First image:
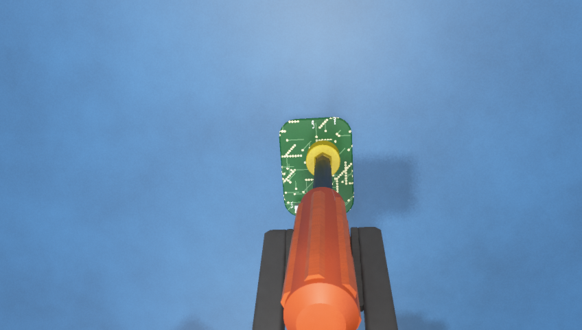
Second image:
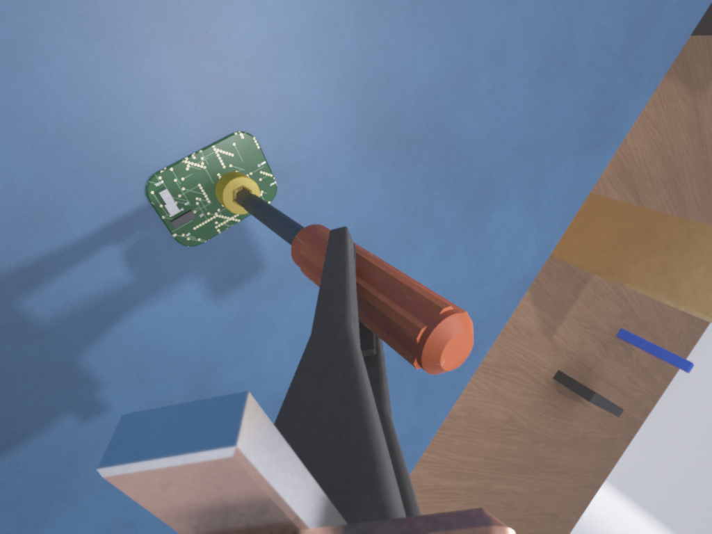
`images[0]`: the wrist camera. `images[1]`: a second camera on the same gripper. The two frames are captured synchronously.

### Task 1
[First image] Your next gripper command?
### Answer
It's lined up and straight, so guide it straight in.
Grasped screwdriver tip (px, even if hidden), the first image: [322, 162]
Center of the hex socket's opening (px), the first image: [323, 161]
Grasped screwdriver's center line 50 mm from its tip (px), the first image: [322, 195]
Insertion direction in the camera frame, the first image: [0.08, -0.27, 0.96]
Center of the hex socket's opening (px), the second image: [242, 196]
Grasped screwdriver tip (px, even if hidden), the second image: [243, 197]
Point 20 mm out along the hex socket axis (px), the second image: [259, 208]
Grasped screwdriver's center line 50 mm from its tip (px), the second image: [293, 232]
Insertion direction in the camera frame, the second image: [-0.55, -0.38, 0.74]
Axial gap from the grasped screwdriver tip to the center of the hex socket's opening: 1.5 mm
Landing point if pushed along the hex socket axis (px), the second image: [241, 196]
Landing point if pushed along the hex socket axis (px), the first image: [323, 162]
